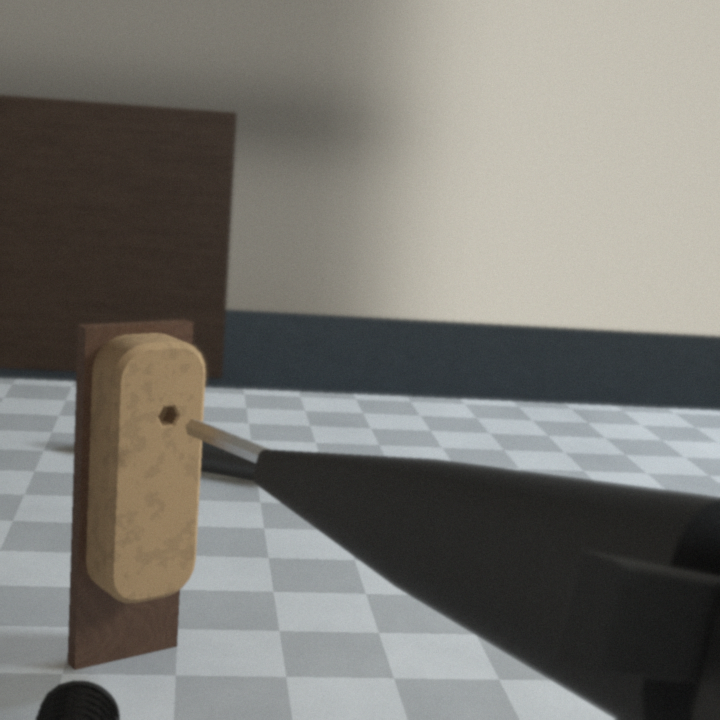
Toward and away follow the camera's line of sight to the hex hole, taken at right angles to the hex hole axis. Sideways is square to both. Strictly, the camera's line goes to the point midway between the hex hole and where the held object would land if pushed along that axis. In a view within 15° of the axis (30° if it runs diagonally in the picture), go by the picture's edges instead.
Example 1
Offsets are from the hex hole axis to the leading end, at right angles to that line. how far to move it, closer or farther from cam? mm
closer, 0.9 mm
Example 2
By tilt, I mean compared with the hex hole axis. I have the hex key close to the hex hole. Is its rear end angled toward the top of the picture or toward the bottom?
Top
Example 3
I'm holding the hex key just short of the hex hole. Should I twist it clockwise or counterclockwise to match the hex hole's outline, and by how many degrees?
Counterclockwise, 16.5 degrees.
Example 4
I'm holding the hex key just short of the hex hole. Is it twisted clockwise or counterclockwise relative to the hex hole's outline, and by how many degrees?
Clockwise, 16.5 degrees.
